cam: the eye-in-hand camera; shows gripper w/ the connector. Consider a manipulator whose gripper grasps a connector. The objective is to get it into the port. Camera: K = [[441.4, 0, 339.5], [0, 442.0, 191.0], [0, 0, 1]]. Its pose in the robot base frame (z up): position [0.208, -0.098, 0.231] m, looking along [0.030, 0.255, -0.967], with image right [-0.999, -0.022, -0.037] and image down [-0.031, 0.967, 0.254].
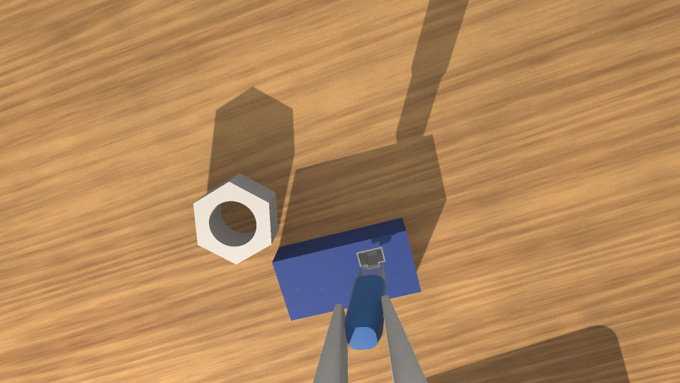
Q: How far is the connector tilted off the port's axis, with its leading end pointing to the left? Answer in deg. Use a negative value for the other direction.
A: -7
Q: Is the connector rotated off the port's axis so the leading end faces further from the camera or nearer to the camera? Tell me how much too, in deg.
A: Nearer, 5°
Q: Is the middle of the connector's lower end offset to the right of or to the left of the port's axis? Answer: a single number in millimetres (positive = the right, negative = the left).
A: 0
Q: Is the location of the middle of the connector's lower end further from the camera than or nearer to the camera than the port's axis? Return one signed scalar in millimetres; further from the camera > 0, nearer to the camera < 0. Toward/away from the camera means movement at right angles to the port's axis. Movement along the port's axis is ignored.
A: 4
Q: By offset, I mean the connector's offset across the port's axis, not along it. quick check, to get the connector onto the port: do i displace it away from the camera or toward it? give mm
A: toward the camera, 4 mm
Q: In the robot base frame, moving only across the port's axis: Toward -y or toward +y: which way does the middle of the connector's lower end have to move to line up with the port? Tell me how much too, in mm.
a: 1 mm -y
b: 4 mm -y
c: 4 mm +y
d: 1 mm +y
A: b
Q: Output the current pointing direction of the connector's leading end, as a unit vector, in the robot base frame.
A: [-0.12, -0.10, -0.99]
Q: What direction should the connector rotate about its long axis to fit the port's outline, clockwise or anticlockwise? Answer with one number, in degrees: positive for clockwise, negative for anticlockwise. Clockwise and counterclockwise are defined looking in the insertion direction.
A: -3
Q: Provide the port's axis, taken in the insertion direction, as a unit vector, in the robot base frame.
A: [0.00, 0.00, -1.00]
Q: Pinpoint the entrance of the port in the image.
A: x=370, y=257
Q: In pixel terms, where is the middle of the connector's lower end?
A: x=372, y=270
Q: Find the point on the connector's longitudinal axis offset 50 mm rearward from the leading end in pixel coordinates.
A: x=361, y=336
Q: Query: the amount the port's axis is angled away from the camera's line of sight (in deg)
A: 23°
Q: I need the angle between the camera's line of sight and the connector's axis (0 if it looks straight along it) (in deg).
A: 31°
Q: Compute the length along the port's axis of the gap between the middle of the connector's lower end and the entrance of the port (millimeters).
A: 8 mm
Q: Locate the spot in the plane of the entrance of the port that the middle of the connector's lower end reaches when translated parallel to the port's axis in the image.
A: x=372, y=263
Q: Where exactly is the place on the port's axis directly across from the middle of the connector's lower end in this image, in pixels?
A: x=371, y=263
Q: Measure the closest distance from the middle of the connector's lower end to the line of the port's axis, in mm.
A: 4 mm
